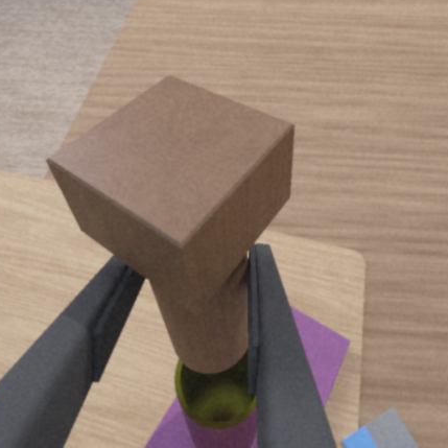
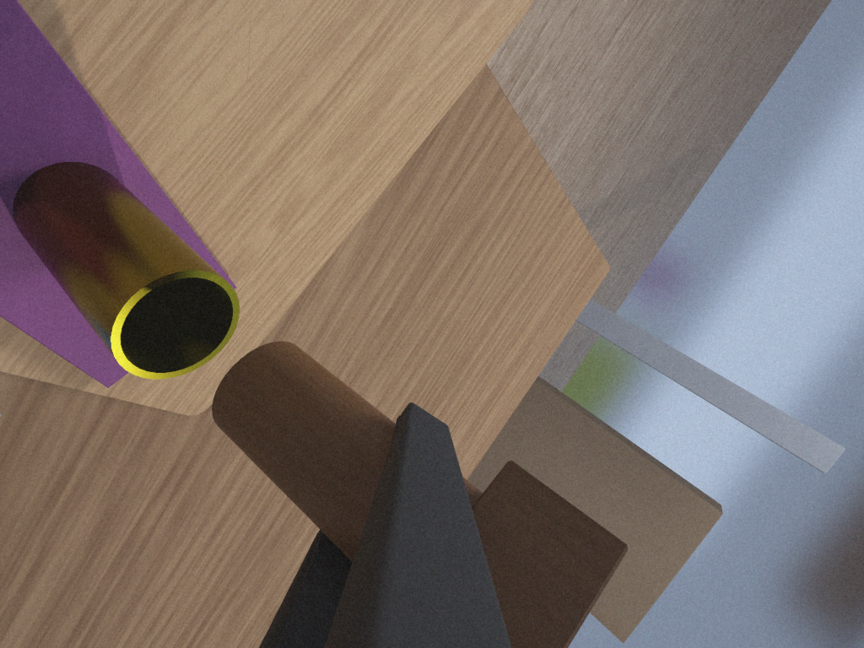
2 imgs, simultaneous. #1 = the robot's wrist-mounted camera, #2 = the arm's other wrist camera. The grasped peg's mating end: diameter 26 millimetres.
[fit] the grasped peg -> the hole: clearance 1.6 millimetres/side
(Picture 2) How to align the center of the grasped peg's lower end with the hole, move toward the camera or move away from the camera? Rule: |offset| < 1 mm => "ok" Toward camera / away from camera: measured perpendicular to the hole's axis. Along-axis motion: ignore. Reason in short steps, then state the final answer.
Picture 2: tip at [261, 387], hole at [180, 326]
Picture 1: tip at [211, 329], hole at [219, 374]
Let g be the gap along the axis, d the offset away from picture 2's camera, and s the offset to the right in picture 2
s ≈ 4.2 mm
In picture 2 it looks 22.5 mm out along the axis: 0.68 g + 0.74 d - 0.02 s = 22.5
In picture 1 it looks -1.5 mm across the axis (right is positive): 0.64 d - 0.77 s = -1.5
Solving: g = 30.3 mm, d = 2.7 mm
Answer: Toward
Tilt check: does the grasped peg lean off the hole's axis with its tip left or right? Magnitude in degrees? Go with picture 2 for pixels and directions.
Left, 4°
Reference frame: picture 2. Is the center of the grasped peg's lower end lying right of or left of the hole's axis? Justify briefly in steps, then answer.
Tip at [261, 387], hole at [180, 326]
Gap along the axis ≈ 30.6 mm
Pushed straight in, it lands at [199, 322]
Its miss has a component of 16.8 px right
Scale that way ≈ 3.98 px/mm
Offset = 16.8 / 3.98 = 4.2 mm
Answer: Right
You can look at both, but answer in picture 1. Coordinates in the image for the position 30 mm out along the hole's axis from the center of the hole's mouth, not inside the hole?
[217, 345]
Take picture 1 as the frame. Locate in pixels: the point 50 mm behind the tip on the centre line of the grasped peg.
[193, 241]
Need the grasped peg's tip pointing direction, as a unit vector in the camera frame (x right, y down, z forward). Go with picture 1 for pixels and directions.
[0.04, 0.75, 0.66]
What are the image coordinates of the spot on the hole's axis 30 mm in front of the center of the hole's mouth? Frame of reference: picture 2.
[241, 393]
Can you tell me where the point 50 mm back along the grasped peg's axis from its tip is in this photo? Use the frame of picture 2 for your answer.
[414, 522]
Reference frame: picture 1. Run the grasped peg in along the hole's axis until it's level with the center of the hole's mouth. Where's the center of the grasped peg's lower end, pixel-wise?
[214, 361]
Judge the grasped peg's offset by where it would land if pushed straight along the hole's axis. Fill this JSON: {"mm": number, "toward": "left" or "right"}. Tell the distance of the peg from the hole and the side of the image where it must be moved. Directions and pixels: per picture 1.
{"mm": 1.5, "toward": "right"}
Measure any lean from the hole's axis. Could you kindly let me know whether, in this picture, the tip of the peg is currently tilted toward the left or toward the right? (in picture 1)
The tip is tilted toward the right.
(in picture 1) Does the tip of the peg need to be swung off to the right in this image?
No.
